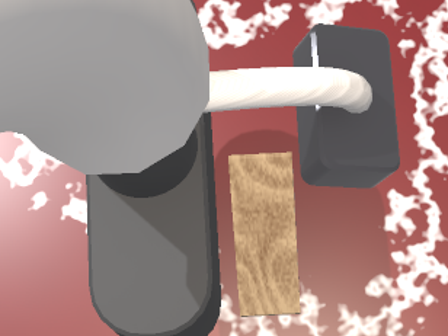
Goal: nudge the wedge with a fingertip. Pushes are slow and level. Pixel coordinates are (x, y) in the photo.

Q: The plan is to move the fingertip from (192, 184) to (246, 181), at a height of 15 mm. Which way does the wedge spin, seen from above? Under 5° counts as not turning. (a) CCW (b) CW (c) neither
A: b
